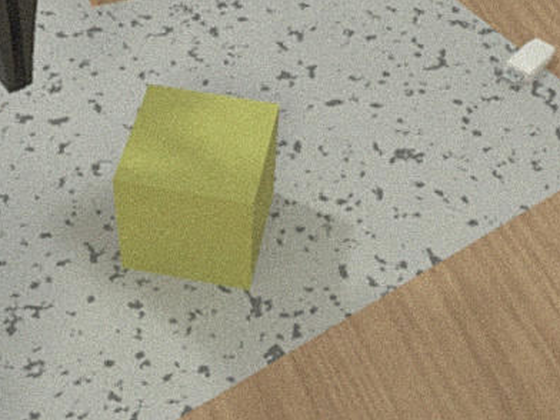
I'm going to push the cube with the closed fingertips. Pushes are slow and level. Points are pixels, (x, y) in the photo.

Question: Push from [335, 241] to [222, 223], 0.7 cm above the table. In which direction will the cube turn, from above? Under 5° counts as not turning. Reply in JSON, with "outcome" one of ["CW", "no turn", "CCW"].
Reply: {"outcome": "no turn"}

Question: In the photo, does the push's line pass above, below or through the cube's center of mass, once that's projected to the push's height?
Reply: Through it

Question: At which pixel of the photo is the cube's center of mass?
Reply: [199, 187]
